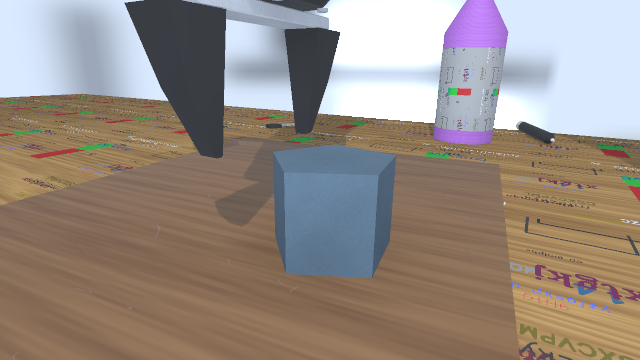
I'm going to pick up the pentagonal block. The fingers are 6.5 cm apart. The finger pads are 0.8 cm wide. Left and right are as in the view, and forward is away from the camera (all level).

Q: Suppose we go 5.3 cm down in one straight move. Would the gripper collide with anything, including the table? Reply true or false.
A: true
